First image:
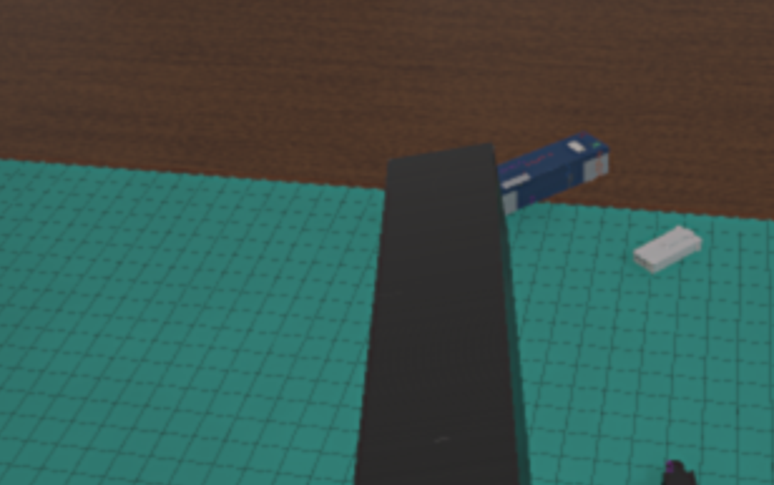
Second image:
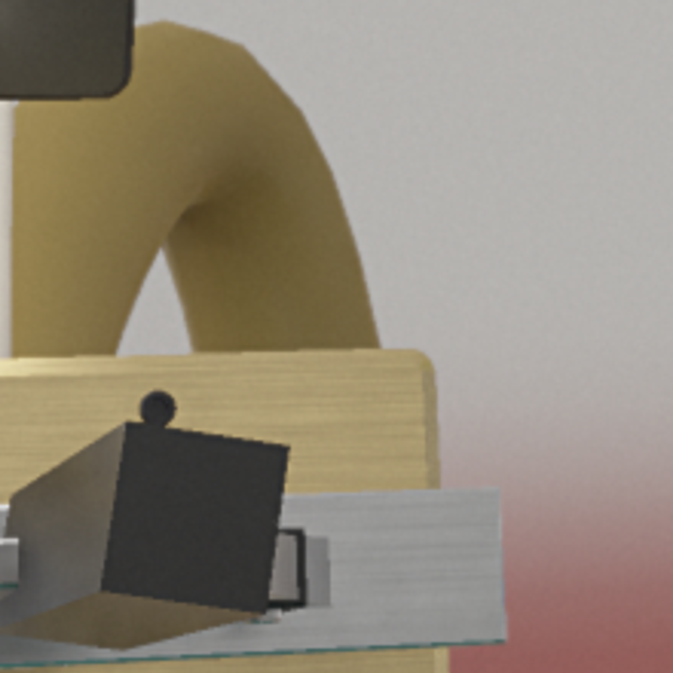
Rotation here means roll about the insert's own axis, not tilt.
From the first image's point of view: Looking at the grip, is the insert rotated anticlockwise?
Yes
